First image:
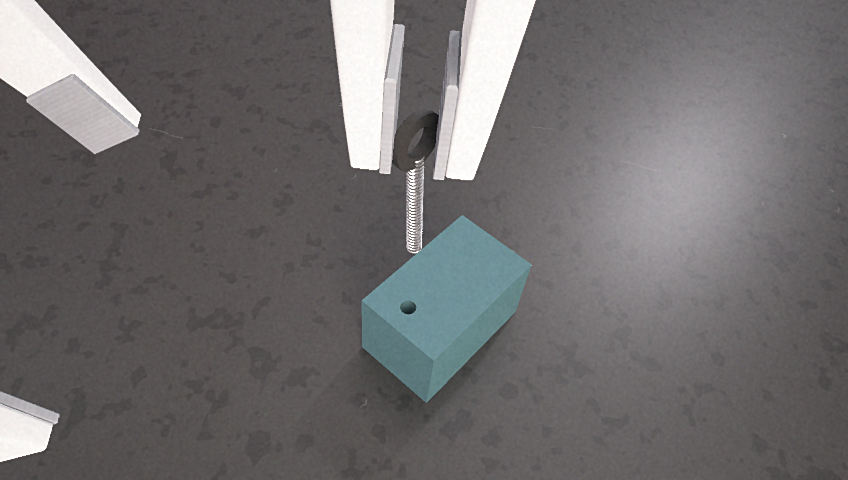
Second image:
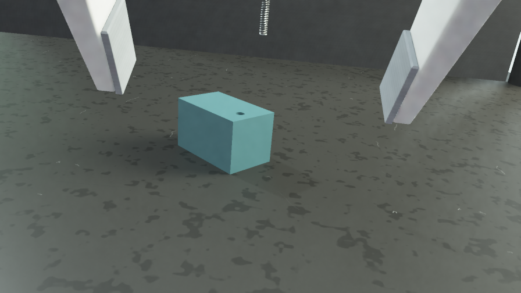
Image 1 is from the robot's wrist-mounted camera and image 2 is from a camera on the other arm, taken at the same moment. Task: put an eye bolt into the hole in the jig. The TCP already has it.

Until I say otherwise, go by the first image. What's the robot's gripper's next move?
Swing the eye bolt's back end 3° to the right, pivoting on its tip. Move the eye bolt 9.0 mm away from the viewer. Then guide it straight in.
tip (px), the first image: (414, 247)
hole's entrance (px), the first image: (408, 307)
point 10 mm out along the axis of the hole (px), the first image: (410, 289)
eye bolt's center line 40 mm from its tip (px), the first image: (415, 132)
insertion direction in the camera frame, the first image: [-0.06, 0.61, 0.79]
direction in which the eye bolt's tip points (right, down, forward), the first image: [-0.01, 0.60, 0.80]
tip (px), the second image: (262, 34)
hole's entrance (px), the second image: (240, 113)
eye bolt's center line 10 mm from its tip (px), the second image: (264, 13)
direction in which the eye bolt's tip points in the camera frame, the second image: [-0.08, 0.90, 0.43]
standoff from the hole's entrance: 42.9 mm
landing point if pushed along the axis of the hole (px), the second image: (256, 115)
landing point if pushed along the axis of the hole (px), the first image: (405, 332)

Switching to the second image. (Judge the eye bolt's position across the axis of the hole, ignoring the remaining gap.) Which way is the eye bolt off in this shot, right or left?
It's off to the right.

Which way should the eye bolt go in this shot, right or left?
It should go left.
